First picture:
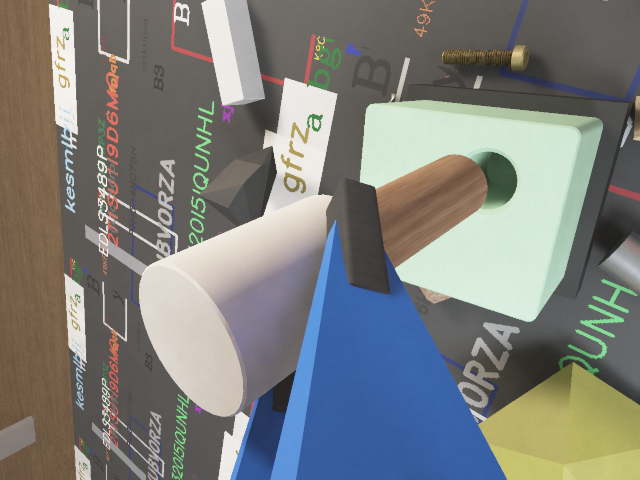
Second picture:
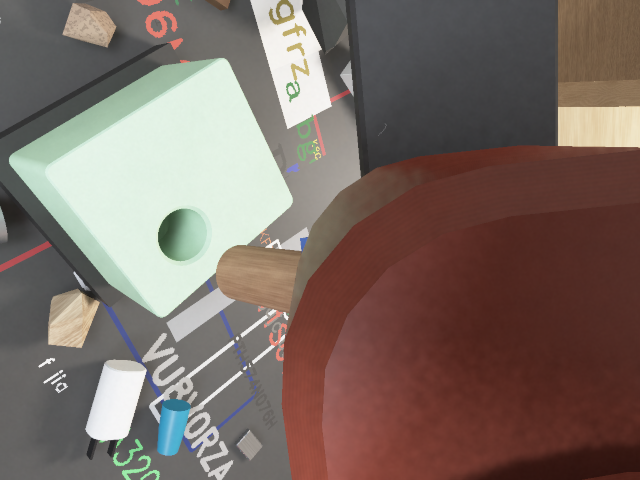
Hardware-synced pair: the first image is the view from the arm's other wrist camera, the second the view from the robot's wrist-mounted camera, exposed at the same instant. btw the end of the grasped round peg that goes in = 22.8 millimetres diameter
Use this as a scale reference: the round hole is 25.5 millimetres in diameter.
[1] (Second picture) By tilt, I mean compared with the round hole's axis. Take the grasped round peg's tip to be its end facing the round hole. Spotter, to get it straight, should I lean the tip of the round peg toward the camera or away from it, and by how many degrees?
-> Toward the camera, 3.8°
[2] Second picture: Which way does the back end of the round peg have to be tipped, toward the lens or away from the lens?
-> Away from the lens
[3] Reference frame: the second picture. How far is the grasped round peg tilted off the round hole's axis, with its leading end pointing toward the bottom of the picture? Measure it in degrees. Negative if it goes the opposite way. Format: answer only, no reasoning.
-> 7.3
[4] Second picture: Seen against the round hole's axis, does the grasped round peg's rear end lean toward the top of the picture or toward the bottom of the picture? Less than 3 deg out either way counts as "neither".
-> Up
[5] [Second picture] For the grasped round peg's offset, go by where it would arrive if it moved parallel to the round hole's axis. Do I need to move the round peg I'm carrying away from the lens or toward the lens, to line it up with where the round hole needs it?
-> I need to move it toward the lens.
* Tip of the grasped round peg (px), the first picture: [456, 186]
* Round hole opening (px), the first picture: [485, 181]
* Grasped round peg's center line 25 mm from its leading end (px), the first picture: [420, 206]
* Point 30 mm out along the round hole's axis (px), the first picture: [460, 194]
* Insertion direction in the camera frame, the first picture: [0.59, -0.26, 0.76]
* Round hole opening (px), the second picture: [185, 235]
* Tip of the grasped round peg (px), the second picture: [239, 272]
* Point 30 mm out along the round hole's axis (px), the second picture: [219, 248]
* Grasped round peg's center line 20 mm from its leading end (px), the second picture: [269, 277]
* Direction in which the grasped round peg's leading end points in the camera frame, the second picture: [-0.68, -0.06, 0.73]
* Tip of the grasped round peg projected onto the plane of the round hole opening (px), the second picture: [186, 250]
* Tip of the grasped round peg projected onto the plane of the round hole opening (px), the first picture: [495, 168]
